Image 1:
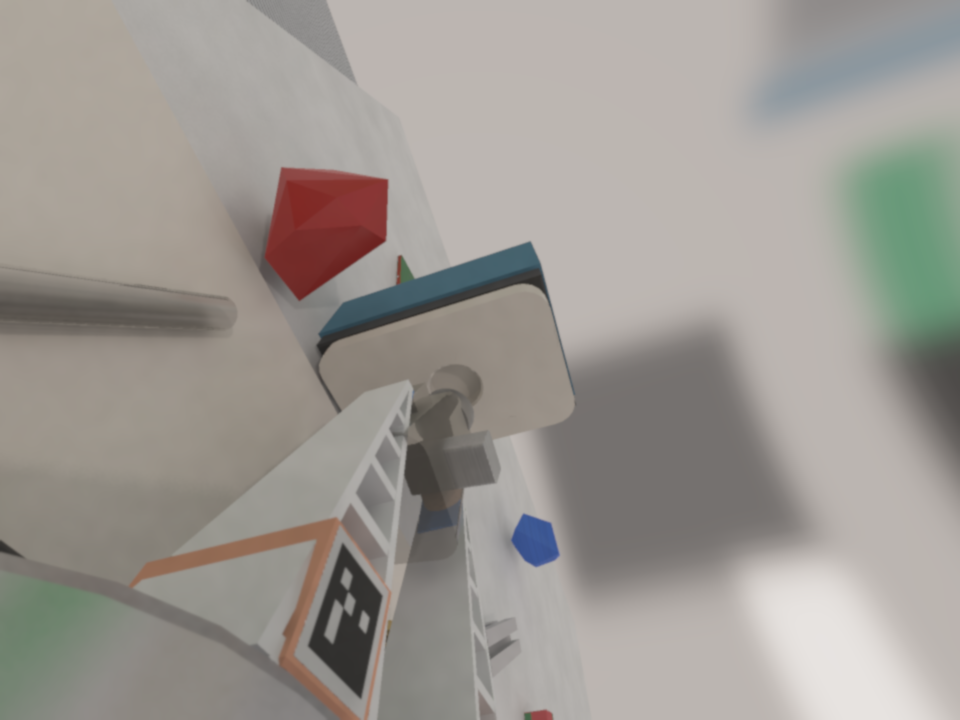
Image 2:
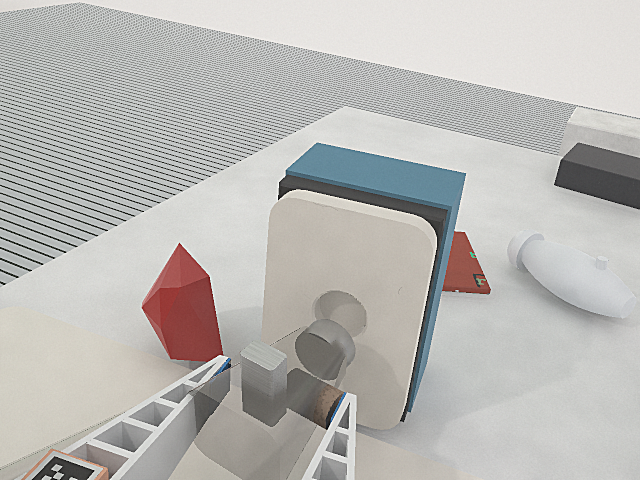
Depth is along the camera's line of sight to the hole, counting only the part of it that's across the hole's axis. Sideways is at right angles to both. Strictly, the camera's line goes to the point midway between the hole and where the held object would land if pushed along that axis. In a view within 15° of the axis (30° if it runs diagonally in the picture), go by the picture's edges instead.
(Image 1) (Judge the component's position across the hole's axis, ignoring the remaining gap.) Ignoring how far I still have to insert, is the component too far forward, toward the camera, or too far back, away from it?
It's too far back.
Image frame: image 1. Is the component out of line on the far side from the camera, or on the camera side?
On the far side from the camera, 2.8 mm.
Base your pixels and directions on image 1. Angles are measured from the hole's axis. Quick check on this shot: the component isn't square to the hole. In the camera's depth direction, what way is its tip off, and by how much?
Away from the camera, 10°
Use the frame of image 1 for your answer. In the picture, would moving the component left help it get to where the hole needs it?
No
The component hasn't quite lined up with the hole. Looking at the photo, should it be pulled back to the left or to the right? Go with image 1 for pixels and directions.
It should be pulled back to the right.
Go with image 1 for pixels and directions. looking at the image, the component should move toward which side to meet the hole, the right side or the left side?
the right side
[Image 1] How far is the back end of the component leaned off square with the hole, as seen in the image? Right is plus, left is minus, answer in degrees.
-13°
